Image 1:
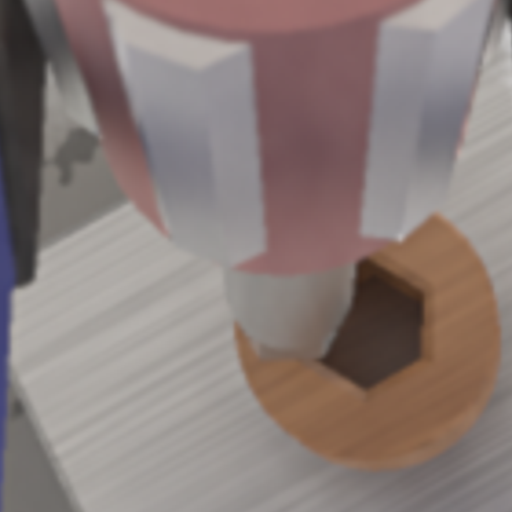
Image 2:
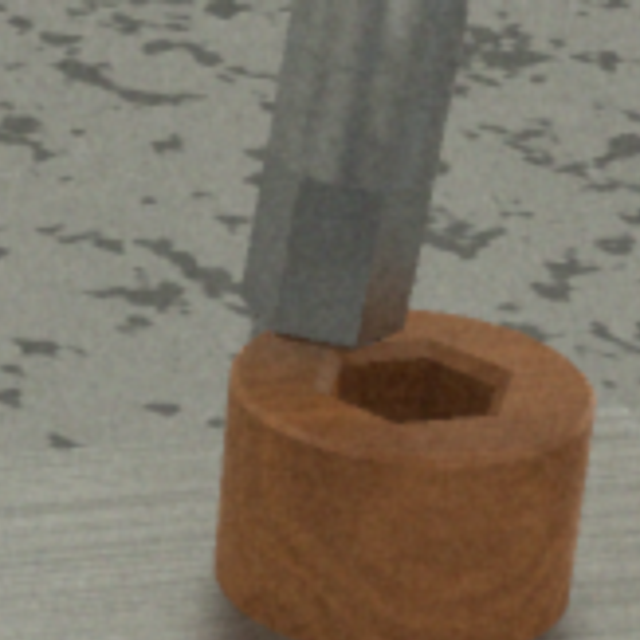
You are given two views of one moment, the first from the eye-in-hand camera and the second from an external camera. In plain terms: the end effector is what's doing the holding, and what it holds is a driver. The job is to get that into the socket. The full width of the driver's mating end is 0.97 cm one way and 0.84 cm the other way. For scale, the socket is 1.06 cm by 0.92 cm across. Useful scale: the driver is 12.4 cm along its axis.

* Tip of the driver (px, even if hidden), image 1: (289, 306)
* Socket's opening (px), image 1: (365, 322)
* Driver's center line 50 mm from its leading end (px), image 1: (284, 171)
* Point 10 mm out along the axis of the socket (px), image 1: (356, 307)
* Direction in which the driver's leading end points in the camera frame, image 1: [0.04, 0.39, 0.92]
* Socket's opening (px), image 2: (413, 380)
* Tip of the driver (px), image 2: (319, 322)
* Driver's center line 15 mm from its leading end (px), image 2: (368, 72)
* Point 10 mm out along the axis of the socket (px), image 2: (431, 216)
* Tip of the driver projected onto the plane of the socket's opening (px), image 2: (316, 359)
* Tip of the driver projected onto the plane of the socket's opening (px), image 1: (292, 309)

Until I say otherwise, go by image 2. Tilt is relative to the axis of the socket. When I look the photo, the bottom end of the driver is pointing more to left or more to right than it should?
left

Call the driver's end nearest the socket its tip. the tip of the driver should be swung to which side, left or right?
right

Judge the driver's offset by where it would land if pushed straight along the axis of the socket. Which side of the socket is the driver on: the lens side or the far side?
the far side

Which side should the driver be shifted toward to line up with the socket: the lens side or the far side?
the lens side

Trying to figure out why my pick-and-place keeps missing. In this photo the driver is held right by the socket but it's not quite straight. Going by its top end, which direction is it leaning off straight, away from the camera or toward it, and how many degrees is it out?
Away from the camera, 2°

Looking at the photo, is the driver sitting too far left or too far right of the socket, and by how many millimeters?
Too far left, 5.7 mm

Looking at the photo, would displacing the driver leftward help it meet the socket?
No

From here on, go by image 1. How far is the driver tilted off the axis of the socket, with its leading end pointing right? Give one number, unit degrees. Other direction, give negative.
-5

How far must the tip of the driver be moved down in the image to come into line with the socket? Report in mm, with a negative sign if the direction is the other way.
1.1

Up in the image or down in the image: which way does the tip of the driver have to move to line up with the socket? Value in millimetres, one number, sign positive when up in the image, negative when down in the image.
-1.1
